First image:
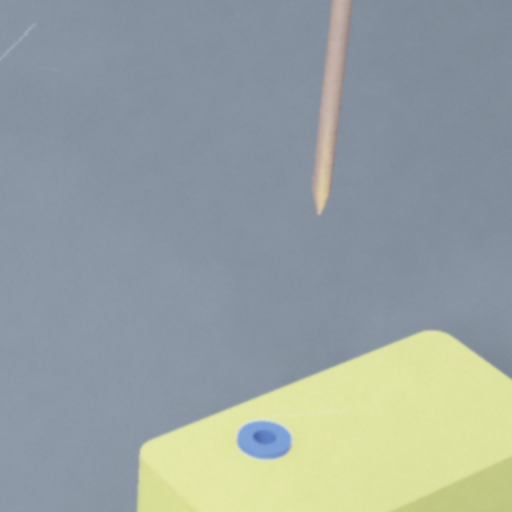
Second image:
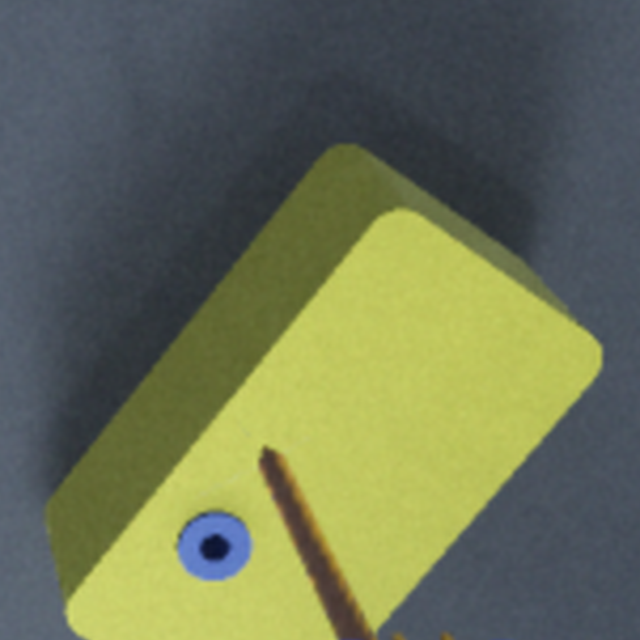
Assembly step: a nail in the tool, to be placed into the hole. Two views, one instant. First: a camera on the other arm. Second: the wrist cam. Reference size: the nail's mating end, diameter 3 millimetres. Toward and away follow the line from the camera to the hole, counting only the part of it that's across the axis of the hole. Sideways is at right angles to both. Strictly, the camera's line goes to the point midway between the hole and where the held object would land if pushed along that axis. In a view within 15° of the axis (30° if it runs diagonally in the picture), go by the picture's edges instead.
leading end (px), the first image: (318, 213)
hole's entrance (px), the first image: (264, 437)
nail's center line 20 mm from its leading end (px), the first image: (331, 101)
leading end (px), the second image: (264, 447)
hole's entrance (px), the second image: (215, 548)
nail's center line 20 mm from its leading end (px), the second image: (304, 530)
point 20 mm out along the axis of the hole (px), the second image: (245, 627)
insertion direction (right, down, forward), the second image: [0.00, -0.35, 0.94]
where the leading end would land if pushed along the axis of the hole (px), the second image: (219, 354)
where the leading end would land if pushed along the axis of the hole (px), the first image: (303, 352)
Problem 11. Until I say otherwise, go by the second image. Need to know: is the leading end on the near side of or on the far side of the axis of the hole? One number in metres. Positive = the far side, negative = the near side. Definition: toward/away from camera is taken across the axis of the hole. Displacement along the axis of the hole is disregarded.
-0.0225
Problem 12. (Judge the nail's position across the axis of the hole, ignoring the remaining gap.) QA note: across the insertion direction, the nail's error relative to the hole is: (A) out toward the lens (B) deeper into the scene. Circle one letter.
A
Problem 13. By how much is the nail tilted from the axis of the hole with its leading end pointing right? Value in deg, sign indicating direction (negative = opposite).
0
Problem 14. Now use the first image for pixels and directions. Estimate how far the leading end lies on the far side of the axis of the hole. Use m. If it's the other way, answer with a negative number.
0.0239
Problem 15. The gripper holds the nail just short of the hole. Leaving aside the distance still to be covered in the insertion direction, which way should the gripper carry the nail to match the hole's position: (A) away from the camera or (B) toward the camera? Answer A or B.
B
